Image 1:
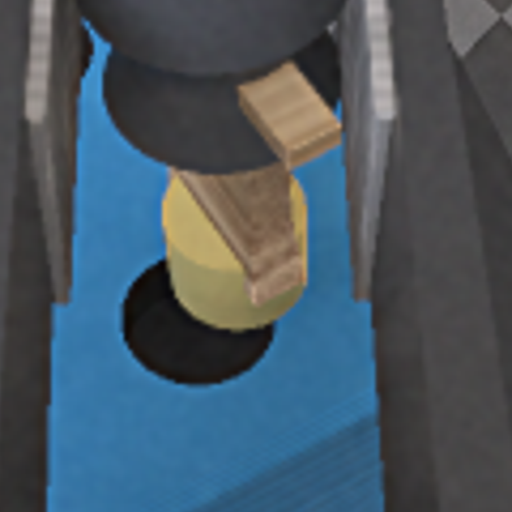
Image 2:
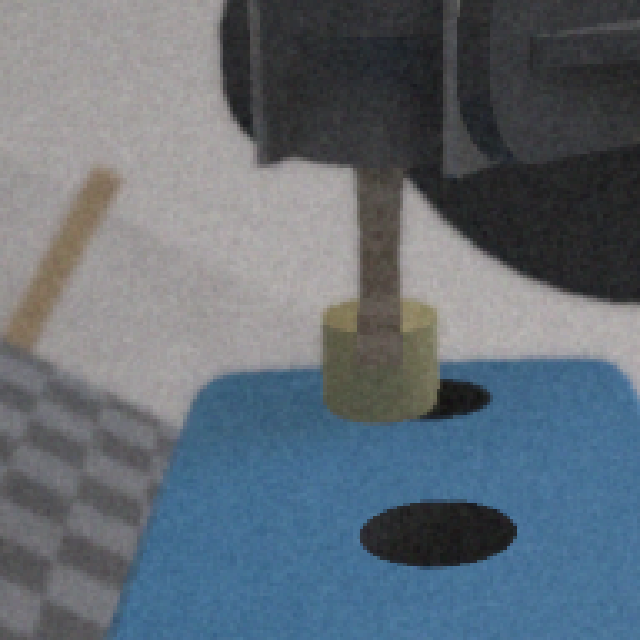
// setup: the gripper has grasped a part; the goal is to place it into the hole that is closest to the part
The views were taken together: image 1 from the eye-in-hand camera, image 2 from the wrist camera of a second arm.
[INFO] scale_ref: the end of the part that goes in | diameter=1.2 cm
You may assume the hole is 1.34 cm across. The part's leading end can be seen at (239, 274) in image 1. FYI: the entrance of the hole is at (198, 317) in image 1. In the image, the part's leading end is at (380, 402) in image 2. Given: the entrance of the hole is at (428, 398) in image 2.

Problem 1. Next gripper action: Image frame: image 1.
Tilt the part's rear end 3.1 degrees right, pivoting on its leading end. Shift the part 3.6 mm left and 4.1 mm closer to the camera. Then slide it straight in.
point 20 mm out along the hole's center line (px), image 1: (195, 185)
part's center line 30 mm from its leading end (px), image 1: (220, 52)
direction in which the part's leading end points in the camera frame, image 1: [-0.02, 0.66, 0.75]
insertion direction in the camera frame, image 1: [-0.07, 0.65, 0.76]
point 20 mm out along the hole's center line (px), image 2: (424, 214)
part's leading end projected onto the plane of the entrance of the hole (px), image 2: (380, 406)
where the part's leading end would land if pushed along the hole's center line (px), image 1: (239, 276)
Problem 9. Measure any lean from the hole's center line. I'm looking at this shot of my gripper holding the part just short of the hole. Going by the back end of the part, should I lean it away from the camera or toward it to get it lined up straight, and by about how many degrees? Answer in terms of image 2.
Away from the camera, 2.6°
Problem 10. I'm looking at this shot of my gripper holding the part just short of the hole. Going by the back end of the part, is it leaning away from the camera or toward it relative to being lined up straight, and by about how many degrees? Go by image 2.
Toward the camera, 2.6°
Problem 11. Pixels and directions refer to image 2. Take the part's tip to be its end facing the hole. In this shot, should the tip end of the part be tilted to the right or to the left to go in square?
It should be tilted to the right.
